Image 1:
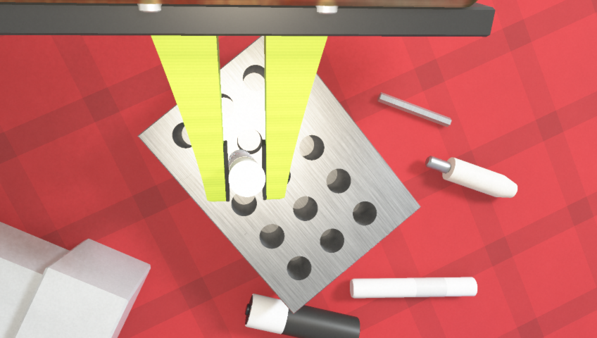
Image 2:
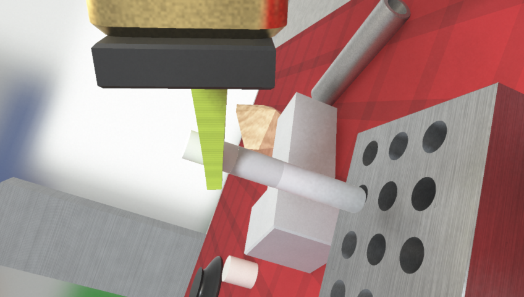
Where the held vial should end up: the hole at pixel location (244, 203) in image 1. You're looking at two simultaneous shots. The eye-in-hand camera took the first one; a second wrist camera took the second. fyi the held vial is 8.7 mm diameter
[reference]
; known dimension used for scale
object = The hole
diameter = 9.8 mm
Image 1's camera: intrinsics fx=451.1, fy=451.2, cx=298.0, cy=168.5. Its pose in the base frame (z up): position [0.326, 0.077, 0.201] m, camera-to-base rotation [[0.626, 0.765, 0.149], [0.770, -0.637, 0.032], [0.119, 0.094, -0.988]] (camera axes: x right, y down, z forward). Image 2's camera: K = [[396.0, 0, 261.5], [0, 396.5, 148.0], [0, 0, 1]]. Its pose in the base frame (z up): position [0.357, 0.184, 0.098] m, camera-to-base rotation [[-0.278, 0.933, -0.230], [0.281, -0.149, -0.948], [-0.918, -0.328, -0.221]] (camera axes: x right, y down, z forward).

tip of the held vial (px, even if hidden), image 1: (240, 161)
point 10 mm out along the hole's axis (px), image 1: (244, 208)
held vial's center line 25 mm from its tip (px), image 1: (242, 166)
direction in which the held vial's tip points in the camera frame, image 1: [-0.16, -0.09, 0.98]
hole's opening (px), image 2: (348, 244)
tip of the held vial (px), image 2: (358, 200)
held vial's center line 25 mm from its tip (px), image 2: (290, 178)
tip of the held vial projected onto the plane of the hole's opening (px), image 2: (372, 205)
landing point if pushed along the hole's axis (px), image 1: (240, 160)

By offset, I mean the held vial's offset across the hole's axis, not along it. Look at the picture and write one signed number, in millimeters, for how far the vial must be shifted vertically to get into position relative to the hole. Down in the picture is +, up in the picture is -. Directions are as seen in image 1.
+16.8 mm

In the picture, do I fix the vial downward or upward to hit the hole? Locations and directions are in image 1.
Fix it downward in the picture.

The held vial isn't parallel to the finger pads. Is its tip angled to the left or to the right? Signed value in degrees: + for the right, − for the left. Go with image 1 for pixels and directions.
-2

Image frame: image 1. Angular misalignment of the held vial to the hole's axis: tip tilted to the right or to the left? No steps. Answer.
left

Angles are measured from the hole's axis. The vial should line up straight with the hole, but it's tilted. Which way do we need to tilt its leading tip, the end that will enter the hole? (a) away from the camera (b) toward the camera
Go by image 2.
b

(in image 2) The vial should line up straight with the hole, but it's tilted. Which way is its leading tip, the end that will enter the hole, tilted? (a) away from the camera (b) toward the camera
a
